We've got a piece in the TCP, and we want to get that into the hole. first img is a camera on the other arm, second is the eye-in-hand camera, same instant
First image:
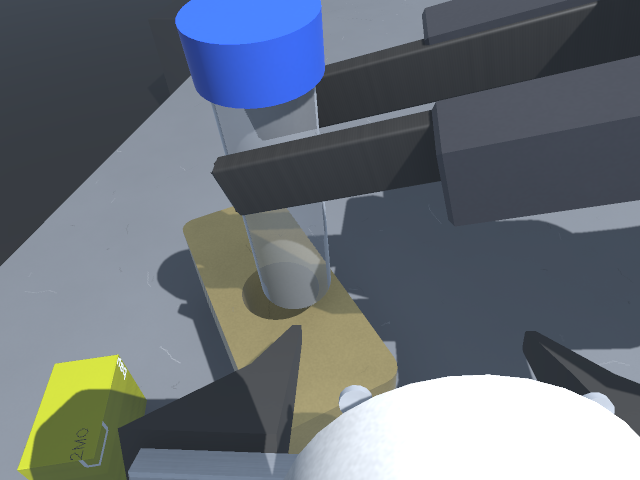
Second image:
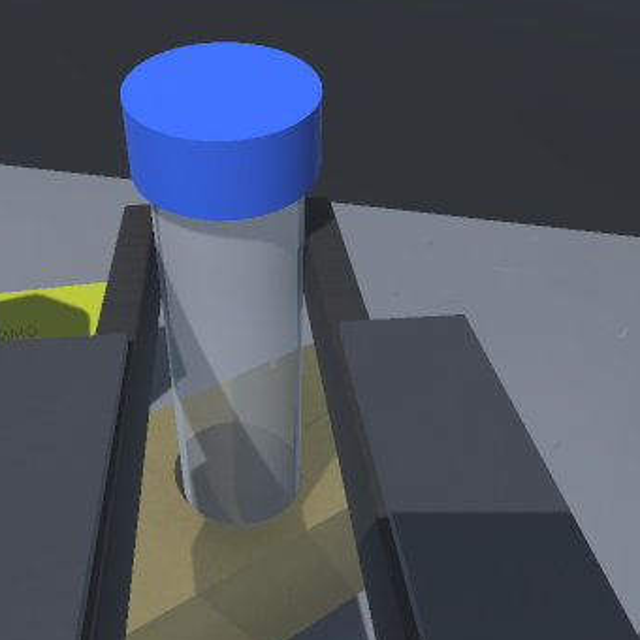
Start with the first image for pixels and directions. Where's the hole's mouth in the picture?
(280, 289)
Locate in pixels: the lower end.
(296, 281)
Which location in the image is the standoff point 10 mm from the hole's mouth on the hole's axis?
(276, 269)
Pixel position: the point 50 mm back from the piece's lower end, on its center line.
(276, 169)
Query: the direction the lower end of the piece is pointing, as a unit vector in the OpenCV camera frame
[0.07, 0.65, 0.75]
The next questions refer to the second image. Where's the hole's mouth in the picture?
(238, 470)
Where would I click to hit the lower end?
(242, 481)
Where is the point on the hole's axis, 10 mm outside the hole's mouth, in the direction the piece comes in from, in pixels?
(243, 439)
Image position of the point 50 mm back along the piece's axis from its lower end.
(233, 300)
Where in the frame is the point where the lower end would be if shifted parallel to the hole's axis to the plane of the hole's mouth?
(240, 494)
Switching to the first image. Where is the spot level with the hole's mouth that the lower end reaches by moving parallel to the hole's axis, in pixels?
(297, 289)
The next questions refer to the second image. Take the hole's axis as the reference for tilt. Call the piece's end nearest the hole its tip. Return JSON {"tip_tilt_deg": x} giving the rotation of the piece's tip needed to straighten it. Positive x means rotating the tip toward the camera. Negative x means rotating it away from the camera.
{"tip_tilt_deg": 2}
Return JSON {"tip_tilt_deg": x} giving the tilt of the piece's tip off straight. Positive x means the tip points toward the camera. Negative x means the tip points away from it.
{"tip_tilt_deg": -2}
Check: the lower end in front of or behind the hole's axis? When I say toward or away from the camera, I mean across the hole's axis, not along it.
in front
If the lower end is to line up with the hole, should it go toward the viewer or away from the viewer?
away
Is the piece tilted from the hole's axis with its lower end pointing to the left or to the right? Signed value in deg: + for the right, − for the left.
7
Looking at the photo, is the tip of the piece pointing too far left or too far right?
It's pointing too far right.
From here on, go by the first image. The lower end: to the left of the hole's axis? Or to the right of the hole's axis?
right
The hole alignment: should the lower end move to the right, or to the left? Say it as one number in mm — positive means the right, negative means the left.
-6.0
